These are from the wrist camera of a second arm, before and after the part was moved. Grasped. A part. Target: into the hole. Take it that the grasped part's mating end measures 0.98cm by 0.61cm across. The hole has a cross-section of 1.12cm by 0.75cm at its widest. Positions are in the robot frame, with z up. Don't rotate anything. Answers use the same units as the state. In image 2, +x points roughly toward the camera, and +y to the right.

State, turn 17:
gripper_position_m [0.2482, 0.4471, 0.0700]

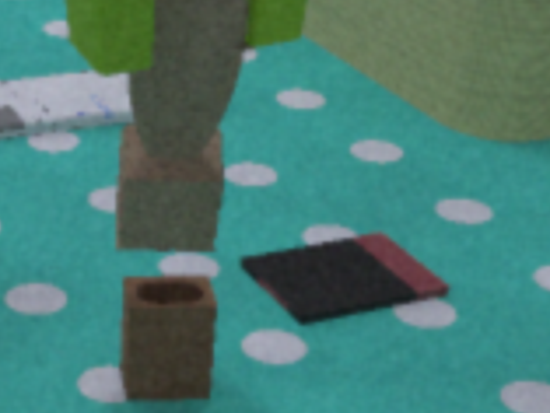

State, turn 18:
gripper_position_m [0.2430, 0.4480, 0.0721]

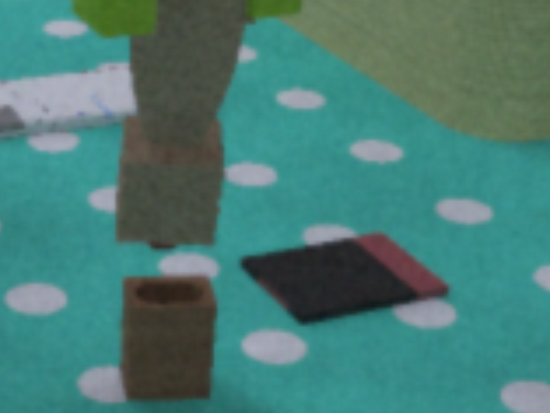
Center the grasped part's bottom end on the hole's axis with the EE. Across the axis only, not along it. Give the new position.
[0.2421, 0.4499, 0.0721]

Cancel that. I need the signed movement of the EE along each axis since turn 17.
[-0.0052, 0.0009, 0.0021]

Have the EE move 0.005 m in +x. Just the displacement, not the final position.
[0.0050, 0.0000, 0.0000]
